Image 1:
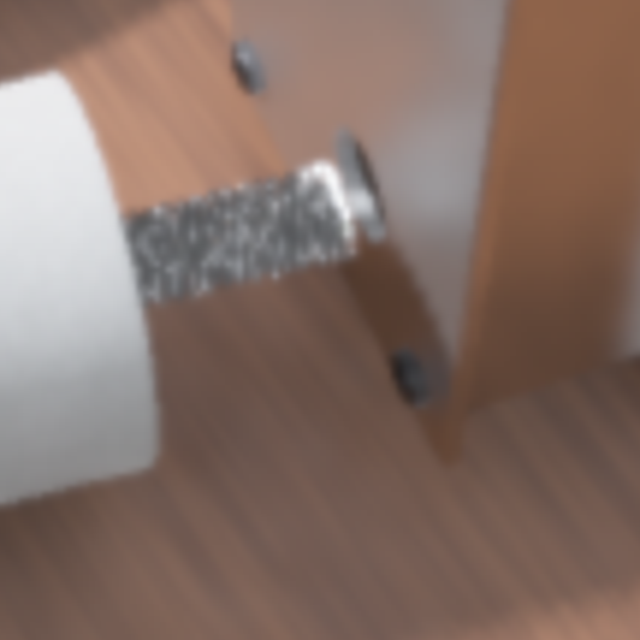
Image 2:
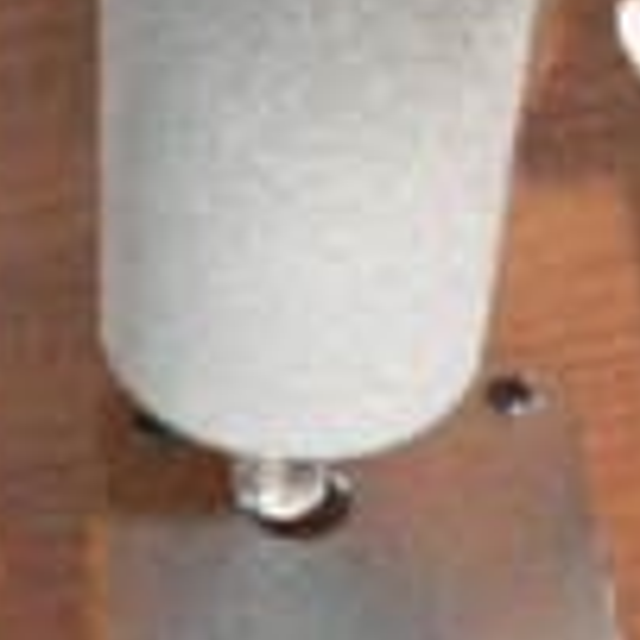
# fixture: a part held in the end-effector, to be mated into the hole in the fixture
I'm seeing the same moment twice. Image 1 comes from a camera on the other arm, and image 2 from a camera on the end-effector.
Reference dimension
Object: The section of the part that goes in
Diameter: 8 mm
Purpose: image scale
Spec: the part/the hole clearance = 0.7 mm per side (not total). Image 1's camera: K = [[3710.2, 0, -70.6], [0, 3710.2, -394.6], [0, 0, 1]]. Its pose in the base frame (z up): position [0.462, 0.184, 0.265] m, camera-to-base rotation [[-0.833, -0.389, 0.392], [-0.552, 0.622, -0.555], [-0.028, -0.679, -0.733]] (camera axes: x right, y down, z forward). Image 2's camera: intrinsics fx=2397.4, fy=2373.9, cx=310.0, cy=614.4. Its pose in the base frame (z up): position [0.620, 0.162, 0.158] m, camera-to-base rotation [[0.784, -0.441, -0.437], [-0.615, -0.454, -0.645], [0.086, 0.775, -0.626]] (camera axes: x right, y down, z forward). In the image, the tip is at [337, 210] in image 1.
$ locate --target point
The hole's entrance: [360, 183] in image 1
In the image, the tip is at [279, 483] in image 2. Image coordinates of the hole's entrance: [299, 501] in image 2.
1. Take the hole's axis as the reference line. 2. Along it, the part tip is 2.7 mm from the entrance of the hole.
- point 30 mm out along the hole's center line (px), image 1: [4, 301]

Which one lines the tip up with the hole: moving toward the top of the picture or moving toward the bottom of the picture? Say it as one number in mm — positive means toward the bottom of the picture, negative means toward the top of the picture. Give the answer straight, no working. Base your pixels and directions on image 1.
-1

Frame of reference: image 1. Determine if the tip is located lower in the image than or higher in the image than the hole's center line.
lower
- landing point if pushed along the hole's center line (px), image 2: [280, 503]

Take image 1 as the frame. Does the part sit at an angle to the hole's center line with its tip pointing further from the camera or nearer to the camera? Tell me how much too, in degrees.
3° nearer

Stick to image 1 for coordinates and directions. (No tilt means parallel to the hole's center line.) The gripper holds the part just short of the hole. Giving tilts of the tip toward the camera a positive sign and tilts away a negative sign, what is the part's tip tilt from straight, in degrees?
+3°
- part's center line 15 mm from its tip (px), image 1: [154, 255]
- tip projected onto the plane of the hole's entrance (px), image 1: [369, 200]

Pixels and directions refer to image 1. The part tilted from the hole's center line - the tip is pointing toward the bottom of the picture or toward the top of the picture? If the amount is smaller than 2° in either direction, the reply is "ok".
down
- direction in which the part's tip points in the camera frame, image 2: [-0.06, 0.63, 0.77]
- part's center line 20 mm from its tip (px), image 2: [292, 316]

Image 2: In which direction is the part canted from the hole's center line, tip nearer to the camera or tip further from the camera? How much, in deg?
0°

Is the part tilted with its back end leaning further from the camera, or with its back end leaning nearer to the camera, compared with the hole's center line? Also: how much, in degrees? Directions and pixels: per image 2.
0°

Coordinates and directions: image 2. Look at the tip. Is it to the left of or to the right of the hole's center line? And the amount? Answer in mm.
2 mm left

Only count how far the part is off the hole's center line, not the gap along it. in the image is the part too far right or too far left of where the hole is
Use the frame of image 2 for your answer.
too far left
